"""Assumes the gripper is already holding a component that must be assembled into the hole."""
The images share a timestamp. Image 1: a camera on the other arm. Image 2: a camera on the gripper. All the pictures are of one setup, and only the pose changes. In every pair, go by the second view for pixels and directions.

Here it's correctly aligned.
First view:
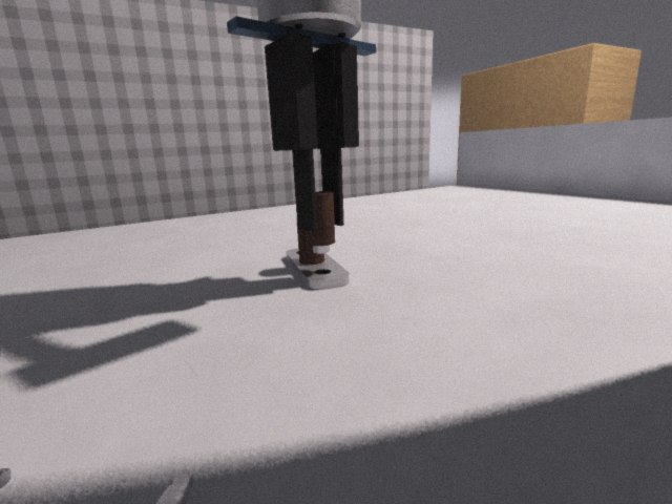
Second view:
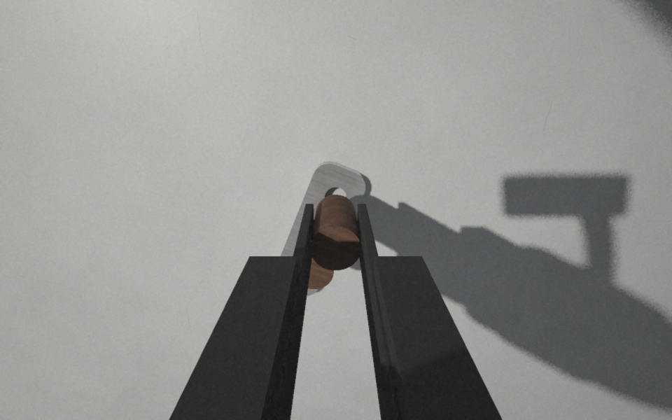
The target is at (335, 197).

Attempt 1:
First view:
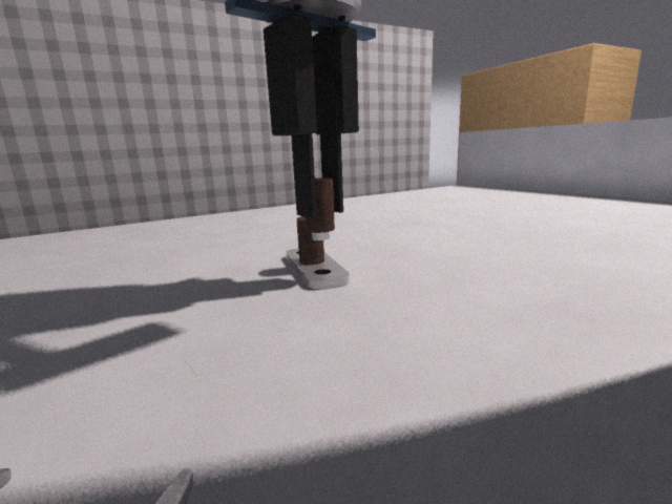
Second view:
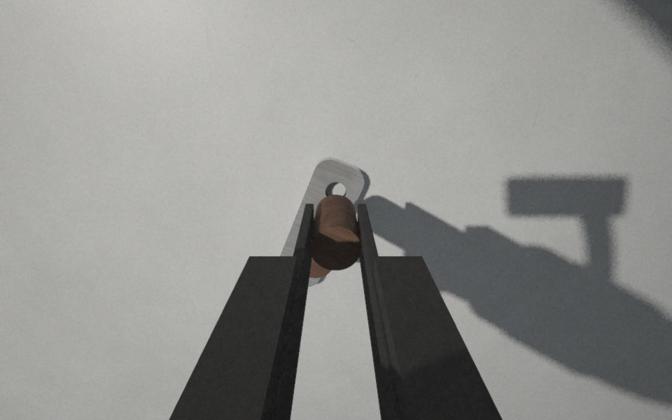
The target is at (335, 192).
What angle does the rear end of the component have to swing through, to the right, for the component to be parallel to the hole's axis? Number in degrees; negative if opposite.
0
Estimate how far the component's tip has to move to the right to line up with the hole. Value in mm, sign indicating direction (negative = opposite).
0
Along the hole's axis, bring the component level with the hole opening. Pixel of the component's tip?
(335, 192)
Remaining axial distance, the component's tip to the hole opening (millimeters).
26 mm

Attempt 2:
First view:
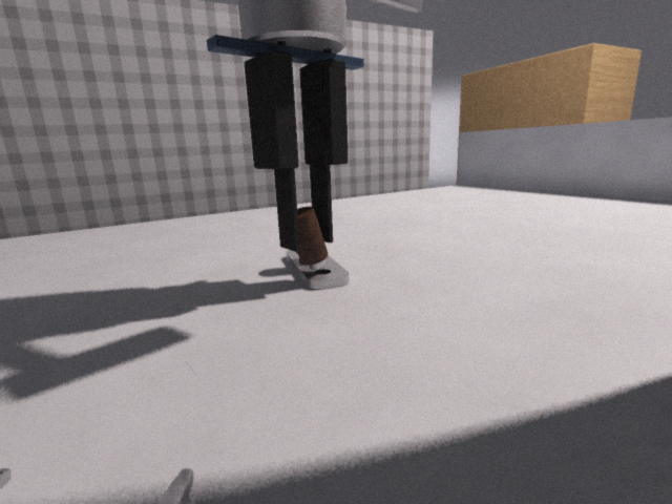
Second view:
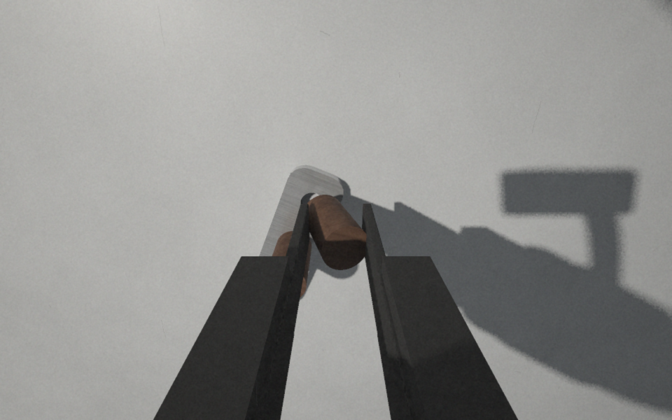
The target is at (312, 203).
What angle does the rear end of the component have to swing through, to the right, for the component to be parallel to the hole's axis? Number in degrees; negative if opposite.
-17
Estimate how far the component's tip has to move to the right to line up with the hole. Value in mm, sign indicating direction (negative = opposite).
-4
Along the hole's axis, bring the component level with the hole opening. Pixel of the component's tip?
(320, 203)
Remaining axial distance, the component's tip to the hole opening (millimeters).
6 mm

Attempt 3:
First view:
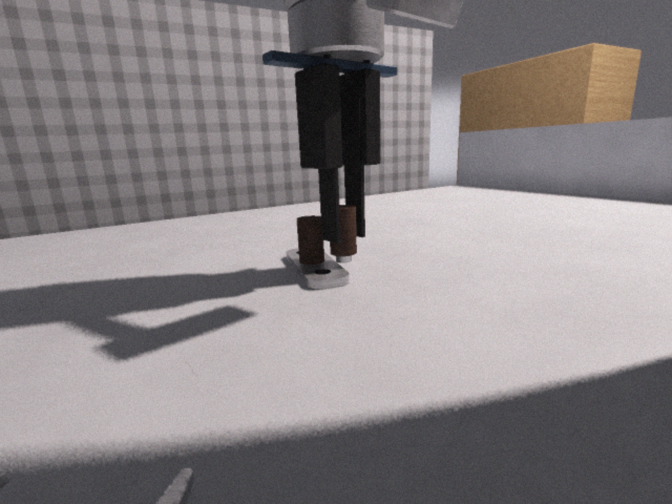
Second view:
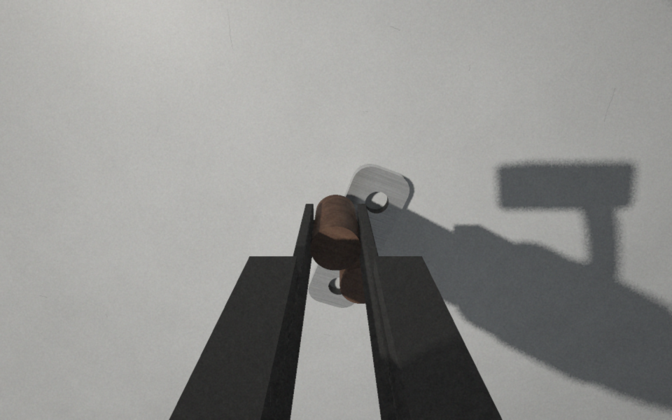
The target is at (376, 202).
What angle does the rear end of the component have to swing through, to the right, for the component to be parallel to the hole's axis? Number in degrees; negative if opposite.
0
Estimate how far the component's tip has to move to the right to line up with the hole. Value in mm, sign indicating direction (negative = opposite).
23
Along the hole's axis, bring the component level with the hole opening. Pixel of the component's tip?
(335, 206)
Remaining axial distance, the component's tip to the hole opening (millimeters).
3 mm

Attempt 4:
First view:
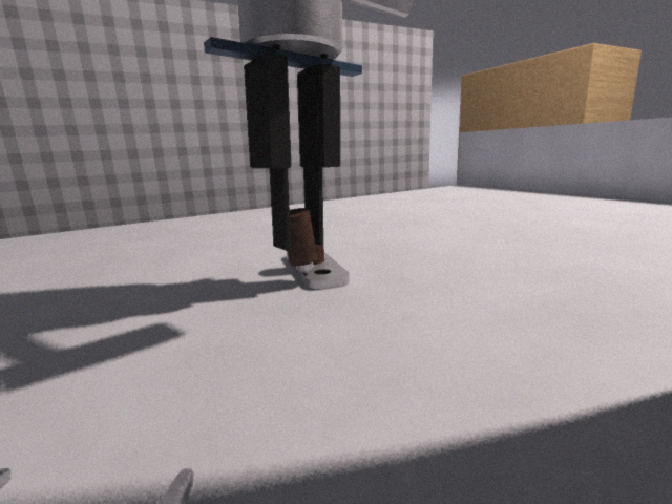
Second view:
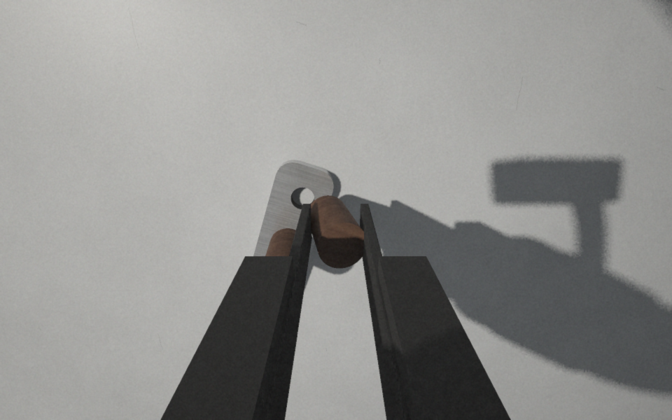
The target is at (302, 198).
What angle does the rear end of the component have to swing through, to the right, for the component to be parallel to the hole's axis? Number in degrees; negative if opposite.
-9
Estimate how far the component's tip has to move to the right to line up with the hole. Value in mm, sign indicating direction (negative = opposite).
-12
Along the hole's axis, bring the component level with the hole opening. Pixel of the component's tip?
(324, 206)
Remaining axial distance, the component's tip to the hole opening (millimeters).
5 mm
